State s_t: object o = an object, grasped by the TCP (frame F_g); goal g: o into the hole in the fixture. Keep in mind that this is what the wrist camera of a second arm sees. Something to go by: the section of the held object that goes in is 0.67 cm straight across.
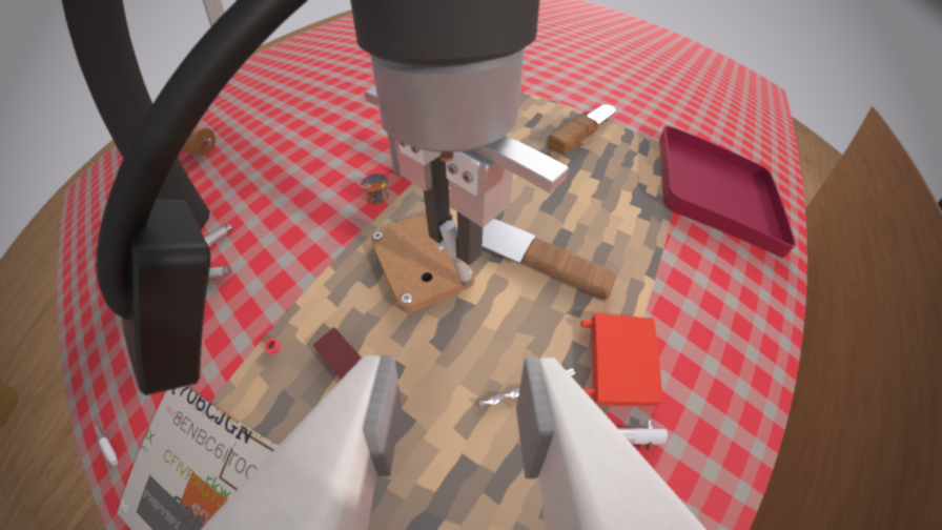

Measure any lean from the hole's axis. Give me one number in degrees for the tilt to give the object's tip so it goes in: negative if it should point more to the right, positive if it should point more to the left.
+13°

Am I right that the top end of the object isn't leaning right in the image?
Yes

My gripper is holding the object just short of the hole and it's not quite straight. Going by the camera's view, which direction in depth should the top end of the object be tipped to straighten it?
Toward the camera

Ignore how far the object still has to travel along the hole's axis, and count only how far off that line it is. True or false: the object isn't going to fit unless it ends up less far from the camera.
False

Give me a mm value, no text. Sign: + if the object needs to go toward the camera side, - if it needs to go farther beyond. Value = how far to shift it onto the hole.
-8

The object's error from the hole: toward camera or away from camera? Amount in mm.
Toward camera, 8 mm.

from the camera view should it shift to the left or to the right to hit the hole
to the left
